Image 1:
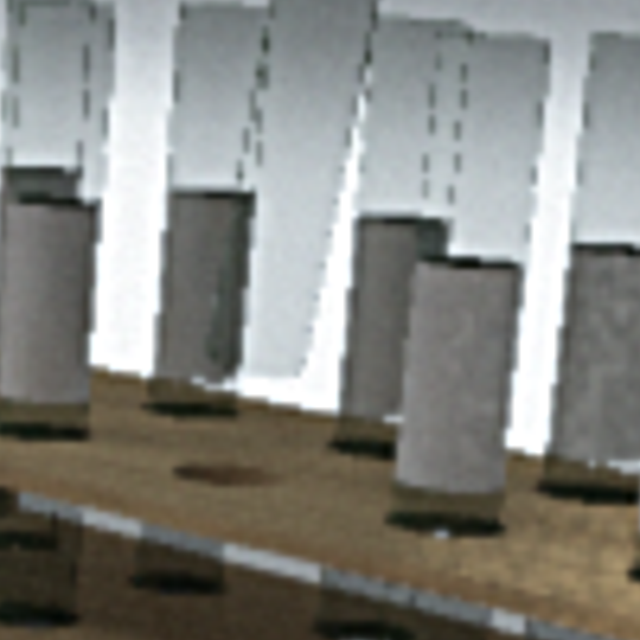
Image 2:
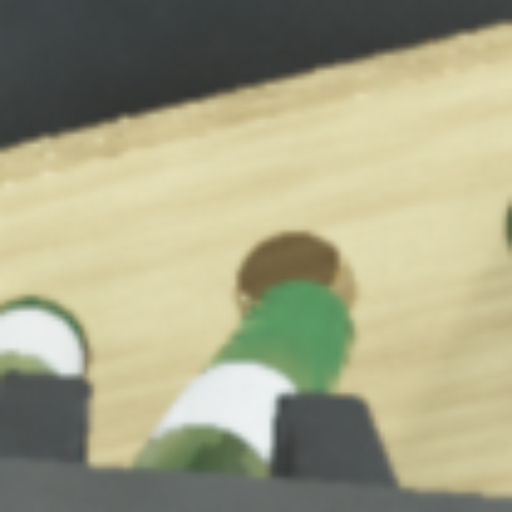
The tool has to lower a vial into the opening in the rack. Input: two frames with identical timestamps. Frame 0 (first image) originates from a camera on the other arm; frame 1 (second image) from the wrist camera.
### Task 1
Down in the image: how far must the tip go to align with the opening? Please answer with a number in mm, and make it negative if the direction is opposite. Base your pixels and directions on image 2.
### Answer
-2
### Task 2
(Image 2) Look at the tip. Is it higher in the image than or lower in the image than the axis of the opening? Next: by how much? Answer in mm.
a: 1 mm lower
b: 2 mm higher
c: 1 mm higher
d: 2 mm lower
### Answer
d
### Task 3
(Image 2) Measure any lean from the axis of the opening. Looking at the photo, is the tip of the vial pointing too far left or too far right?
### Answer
It's pointing too far right.
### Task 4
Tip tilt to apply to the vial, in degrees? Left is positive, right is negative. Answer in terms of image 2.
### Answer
+9°
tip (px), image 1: (254, 365)
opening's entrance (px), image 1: (229, 475)
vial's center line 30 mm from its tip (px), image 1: (314, 54)
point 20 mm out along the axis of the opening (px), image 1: (246, 268)
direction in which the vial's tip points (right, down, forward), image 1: [-0.12, 0.92, 0.36]
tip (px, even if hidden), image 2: (300, 333)
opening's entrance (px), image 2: (295, 291)
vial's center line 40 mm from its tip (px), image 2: (240, 433)
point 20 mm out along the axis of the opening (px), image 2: (307, 329)
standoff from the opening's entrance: 11 mm
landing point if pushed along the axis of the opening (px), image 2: (294, 312)
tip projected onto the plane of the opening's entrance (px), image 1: (245, 474)
